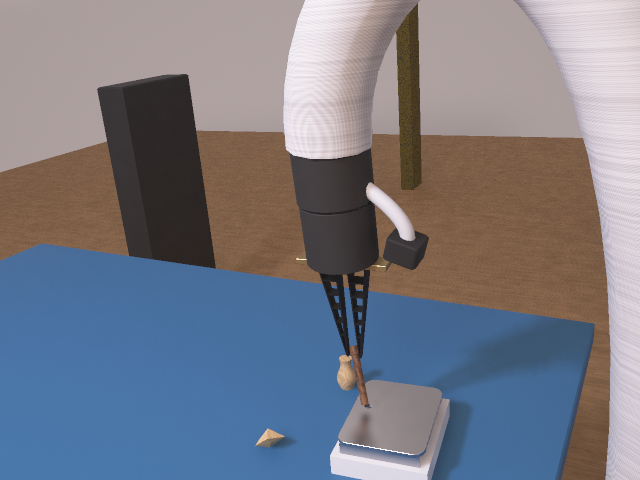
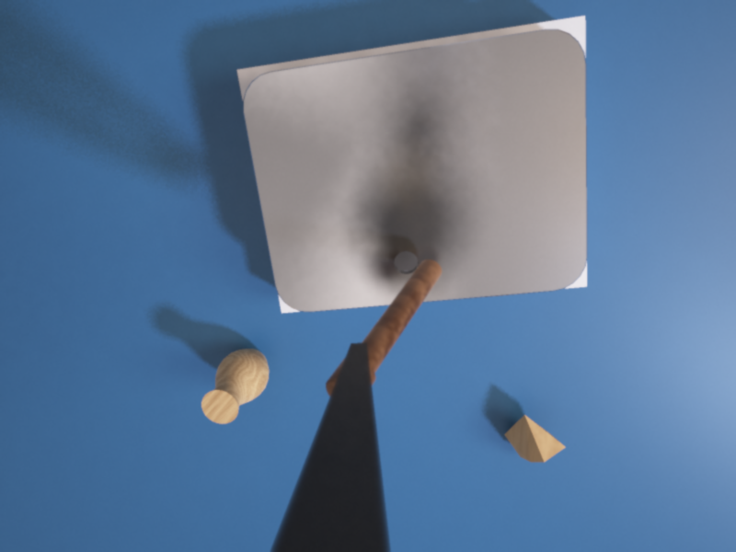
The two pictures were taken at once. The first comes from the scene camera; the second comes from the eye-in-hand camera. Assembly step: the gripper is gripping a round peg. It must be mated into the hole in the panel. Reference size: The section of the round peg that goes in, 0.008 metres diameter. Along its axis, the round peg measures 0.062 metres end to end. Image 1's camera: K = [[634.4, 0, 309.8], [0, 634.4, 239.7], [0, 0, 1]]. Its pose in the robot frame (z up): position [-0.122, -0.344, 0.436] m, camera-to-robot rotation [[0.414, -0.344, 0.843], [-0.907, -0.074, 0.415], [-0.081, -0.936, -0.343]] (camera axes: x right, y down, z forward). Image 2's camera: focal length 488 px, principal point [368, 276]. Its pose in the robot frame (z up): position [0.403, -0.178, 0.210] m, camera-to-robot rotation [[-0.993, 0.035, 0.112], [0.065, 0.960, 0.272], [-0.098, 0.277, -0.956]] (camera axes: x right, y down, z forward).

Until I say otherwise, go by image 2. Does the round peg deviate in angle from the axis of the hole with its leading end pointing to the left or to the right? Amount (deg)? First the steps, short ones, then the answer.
Leading end at [432, 267]
30 mm back along its center line: [394, 320]
If it were straight, that would be at [434, 294]
The difference has a component of 39.6 px to the left
At about 3.37 px/mm, that's 39.6 / 3.37 = 11.8 mm
Its tail end leans asin(11.8 / 30) = 23° that way, so its leading end points to the right
=> Right, 23 deg
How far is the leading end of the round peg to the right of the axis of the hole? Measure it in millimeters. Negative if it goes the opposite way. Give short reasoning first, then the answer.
Leading end at [432, 267], hole at [406, 262]
Gap along the axis ≈ 7.7 mm
Pushed straight in, it lands at [431, 262]
Its miss has a component of 25.4 px to the right
Scale that way ≈ 2.76 px/mm
Offset = 25.4 / 2.76 = 9.2 mm
=> 9.2
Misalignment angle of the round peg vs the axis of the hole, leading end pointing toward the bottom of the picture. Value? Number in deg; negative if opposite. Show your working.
Leading end at [432, 267]
30 mm back along its center line: [394, 320]
If it were straight, that would be at [434, 294]
The difference has a component of 32.1 px toward the bottom of the picture
At about 3.16 px/mm, that's 32.1 / 3.16 = 10.2 mm
Its tail end leans asin(10.2 / 30) = 20° that way, so its leading end points toward the top of the picture
=> -20
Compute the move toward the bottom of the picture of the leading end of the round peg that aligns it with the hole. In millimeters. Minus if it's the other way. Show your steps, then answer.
Leading end at [432, 267], hole at [406, 262]
Gap along the axis ≈ 7.7 mm
Pushed straight in, it lands at [431, 262]
Its miss has a component of 1.4 px toward the top of the picture
Scale that way ≈ 2.66 px/mm
Offset = 1.4 / 2.66 = 0.5 mm
=> 0.5
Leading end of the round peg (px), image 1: [365, 404]
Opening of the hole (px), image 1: [368, 406]
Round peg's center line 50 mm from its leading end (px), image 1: [355, 356]
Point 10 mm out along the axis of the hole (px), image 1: [368, 397]
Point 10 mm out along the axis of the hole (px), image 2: [405, 270]
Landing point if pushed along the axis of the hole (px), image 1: [365, 410]
